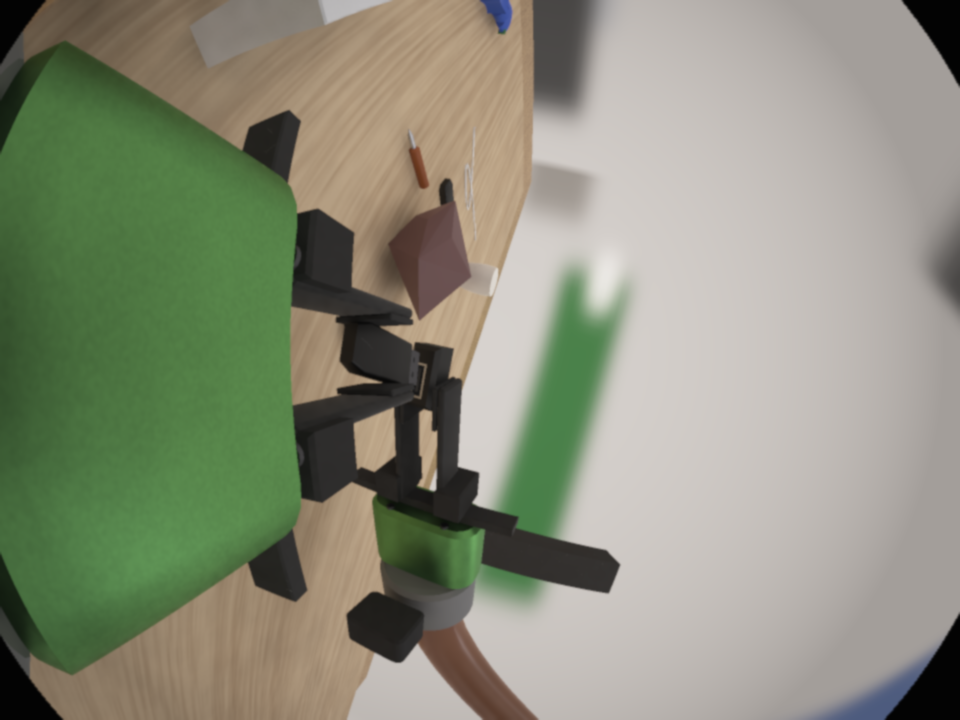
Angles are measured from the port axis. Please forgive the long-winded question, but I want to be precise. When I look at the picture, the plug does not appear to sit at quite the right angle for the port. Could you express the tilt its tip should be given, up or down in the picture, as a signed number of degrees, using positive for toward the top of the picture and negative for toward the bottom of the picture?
+14°

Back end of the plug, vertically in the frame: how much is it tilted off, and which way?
14°, up

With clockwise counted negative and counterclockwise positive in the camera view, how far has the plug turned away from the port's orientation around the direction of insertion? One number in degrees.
+12°

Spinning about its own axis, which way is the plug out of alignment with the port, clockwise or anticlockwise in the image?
It's out anticlockwise.

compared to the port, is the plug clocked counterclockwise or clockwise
counterclockwise

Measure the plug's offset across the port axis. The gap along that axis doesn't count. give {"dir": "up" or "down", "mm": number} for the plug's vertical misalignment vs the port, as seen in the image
{"dir": "up", "mm": 5.0}

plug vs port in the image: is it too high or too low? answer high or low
high

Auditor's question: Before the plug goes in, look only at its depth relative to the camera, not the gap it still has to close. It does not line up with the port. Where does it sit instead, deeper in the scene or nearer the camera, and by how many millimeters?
Nearer the camera, 5.2 mm
